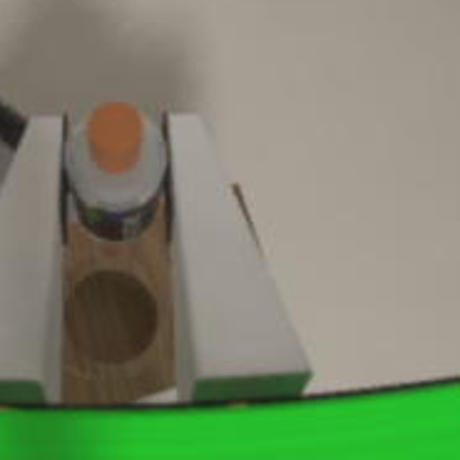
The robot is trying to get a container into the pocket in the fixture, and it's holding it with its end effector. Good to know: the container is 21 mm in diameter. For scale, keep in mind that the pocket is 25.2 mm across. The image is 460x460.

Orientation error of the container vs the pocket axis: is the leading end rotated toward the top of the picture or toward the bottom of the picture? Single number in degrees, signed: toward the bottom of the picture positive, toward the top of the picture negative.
1
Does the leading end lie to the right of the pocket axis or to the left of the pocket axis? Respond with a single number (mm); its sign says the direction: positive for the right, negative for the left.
-2
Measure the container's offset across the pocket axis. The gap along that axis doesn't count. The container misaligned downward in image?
No
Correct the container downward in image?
Yes
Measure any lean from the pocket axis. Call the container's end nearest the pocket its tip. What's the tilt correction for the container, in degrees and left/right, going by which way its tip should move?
16° left
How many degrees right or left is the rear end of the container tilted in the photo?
16° left.
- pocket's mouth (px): (112, 316)
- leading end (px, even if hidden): (116, 206)
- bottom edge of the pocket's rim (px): (112, 364)
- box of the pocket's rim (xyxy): [65, 269, 158, 364]
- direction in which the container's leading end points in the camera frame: [0.00, 0.43, 0.90]
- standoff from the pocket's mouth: 11 mm
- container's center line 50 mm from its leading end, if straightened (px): (189, 137)
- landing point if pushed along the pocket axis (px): (104, 217)
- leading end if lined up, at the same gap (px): (125, 311)
